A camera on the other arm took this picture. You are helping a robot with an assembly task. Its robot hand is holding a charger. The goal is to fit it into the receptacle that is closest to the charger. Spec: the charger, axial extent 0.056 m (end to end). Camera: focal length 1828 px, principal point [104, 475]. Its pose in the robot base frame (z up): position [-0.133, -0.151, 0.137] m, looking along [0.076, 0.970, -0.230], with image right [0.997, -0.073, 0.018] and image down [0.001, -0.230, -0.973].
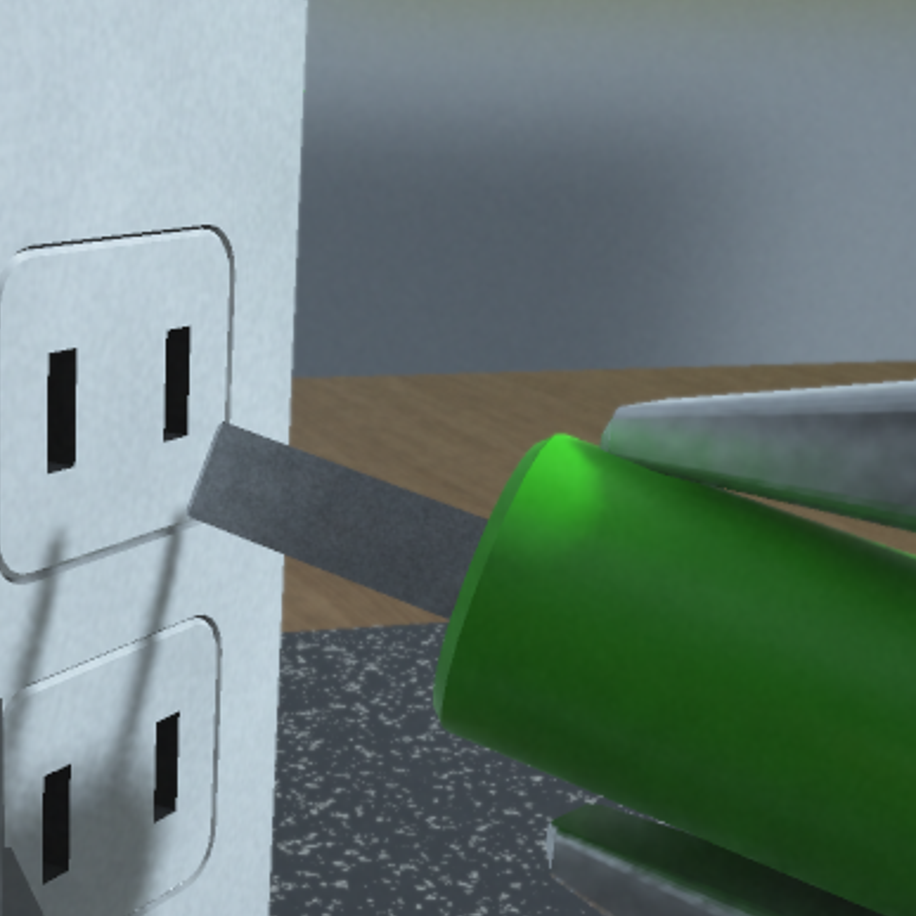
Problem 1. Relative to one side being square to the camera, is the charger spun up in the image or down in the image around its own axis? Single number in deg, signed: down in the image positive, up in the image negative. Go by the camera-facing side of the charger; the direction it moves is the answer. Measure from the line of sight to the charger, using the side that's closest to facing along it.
1.0
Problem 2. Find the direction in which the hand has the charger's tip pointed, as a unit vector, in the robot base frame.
[-0.83, 0.51, 0.23]
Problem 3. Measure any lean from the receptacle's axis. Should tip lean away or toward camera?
away
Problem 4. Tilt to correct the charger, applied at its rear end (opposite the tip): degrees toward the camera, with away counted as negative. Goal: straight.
12.8°
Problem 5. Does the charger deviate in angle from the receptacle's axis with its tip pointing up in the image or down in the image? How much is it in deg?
10.4 deg up
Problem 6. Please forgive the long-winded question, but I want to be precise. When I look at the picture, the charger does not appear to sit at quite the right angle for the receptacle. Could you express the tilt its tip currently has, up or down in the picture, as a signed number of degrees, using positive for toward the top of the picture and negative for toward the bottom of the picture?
+10.4°
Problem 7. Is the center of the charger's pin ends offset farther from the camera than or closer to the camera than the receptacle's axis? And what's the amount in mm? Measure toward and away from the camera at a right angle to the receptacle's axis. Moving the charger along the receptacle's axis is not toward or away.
5 mm farther
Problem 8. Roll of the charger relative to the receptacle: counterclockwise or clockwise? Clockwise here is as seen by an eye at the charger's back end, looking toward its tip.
clockwise
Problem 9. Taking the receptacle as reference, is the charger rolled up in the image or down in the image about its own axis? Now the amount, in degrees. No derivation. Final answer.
19.1 deg up
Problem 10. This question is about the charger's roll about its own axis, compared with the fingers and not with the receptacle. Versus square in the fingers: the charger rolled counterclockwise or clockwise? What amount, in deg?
15.6 deg clockwise
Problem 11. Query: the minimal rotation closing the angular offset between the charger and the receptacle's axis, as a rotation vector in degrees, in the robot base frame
[-9, -10, -10]
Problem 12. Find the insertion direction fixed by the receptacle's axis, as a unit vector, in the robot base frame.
[-0.75, 0.66, 0.00]
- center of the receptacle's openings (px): [121, 396]
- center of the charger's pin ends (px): [234, 477]
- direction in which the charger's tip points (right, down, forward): [-0.86, -0.34, 0.38]
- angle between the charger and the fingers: 20.0 deg
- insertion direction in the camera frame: [-0.80, -0.15, 0.58]
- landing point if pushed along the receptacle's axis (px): [154, 463]
